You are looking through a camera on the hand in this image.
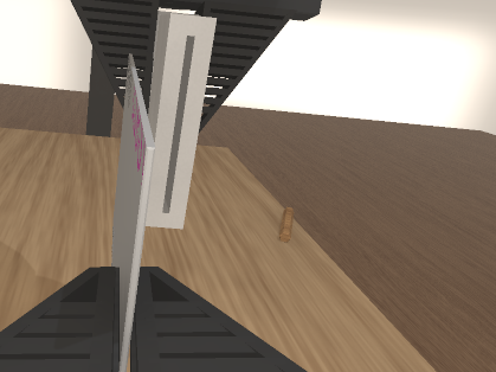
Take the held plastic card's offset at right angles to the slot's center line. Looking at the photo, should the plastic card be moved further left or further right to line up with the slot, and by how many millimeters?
Further right, 17.2 mm

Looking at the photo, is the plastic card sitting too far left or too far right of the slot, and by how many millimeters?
Too far left, 17.2 mm

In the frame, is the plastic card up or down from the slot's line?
It's down from the line in the frame.

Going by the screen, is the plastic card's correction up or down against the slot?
The correction is up on the screen.

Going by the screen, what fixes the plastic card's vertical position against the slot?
Bring it higher

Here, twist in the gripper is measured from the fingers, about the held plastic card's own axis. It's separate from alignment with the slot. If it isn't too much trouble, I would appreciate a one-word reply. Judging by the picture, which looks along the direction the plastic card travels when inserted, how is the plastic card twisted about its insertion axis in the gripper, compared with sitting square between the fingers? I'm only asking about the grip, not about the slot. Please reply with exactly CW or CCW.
CW

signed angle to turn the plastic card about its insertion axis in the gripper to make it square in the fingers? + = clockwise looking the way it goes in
-6°

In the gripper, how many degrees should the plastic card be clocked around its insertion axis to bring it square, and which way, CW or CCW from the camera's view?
6° CCW

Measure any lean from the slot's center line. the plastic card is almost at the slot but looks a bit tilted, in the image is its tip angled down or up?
its tip is angled up.

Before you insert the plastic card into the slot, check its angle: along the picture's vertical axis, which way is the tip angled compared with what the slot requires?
Up
